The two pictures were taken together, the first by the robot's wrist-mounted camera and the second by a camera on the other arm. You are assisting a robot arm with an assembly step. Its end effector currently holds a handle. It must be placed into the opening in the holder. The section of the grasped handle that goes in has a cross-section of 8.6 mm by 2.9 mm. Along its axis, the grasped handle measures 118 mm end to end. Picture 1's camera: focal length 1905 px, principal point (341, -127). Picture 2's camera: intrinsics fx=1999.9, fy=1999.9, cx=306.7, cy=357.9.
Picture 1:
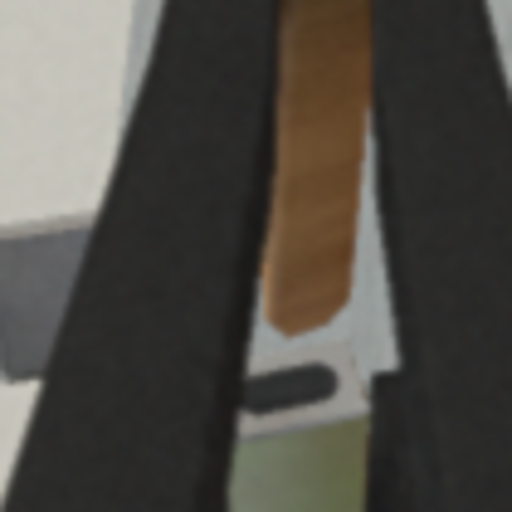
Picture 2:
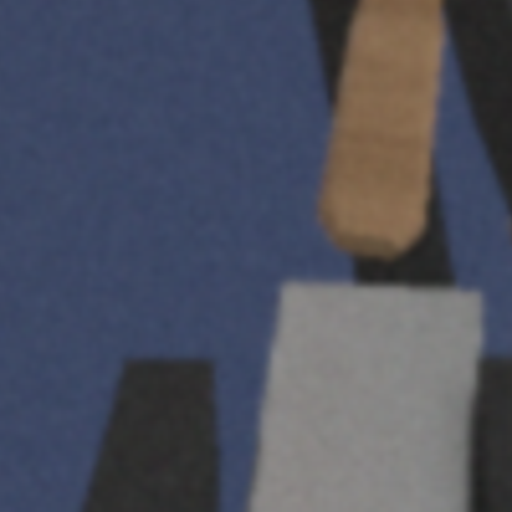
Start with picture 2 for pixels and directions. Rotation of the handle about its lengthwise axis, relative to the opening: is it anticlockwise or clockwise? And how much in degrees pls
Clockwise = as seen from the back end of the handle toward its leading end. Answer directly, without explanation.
Anticlockwise, 7°
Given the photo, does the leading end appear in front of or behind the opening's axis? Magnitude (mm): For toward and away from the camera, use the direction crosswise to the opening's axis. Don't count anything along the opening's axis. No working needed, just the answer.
In front, 0.2 mm
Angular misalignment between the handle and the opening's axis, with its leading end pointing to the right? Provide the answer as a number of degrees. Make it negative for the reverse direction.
-1
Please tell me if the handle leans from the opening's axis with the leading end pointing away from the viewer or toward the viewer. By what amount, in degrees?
Toward, 6°
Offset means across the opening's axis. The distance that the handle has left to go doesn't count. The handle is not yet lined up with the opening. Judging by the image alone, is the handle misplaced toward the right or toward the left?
Toward the left
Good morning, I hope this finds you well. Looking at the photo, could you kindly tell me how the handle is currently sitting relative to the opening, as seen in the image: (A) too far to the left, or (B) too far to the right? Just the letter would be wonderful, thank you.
A
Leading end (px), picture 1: (306, 323)
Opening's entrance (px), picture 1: (287, 388)
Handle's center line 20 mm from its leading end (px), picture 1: (312, 212)
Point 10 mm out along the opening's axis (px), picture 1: (287, 330)
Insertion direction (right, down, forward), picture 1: [-0.02, 0.73, 0.68]
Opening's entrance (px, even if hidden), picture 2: (381, 330)
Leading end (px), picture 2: (366, 245)
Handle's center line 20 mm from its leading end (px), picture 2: (383, 126)
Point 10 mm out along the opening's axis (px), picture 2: (390, 248)
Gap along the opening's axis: 9.9 mm
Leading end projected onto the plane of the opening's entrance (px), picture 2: (356, 325)
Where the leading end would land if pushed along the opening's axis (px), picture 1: (305, 381)
